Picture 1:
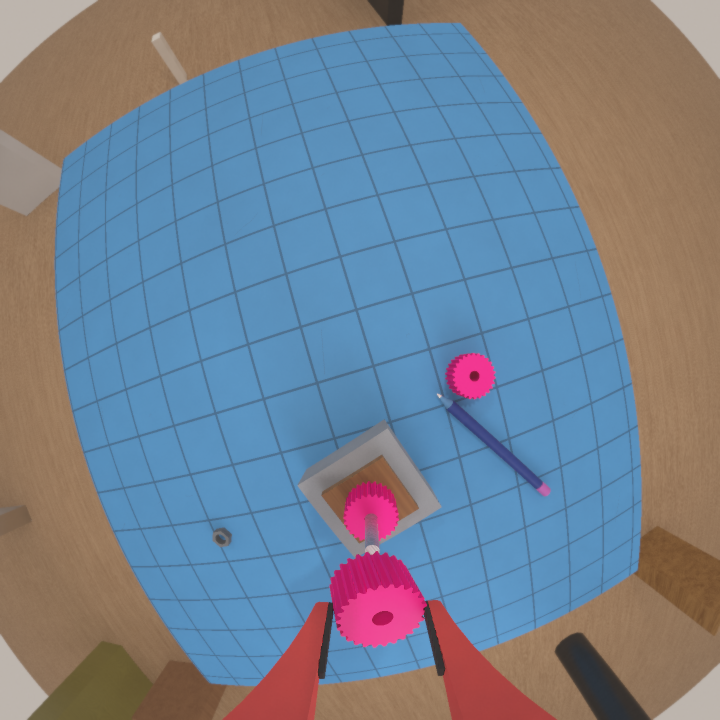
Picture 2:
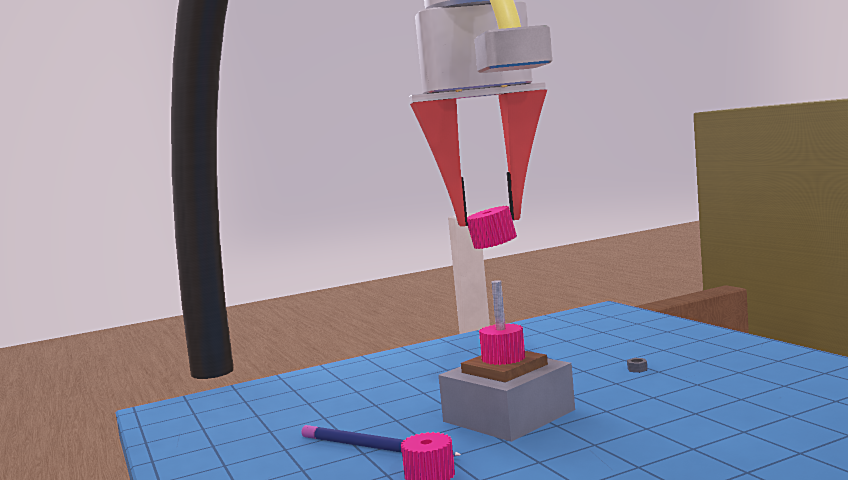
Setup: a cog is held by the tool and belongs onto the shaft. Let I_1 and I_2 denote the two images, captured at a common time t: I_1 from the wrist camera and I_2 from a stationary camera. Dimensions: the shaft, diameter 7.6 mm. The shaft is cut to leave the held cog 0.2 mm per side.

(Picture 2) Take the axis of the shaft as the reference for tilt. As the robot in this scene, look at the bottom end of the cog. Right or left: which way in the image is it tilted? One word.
right
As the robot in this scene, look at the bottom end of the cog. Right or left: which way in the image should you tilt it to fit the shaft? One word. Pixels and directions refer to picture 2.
left
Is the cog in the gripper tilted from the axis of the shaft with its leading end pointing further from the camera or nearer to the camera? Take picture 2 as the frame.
Further
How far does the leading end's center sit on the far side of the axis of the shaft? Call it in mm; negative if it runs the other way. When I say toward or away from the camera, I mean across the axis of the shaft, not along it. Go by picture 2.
-1.9
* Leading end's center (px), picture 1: [369, 583]
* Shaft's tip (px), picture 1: [372, 550]
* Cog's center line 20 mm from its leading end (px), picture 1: [380, 612]
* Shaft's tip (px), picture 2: [496, 281]
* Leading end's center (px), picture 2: [495, 241]
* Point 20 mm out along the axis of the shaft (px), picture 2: [494, 256]
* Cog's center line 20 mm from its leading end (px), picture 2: [488, 217]
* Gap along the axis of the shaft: 31.4 mm
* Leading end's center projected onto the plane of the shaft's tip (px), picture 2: [499, 281]
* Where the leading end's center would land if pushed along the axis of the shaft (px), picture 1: [369, 547]
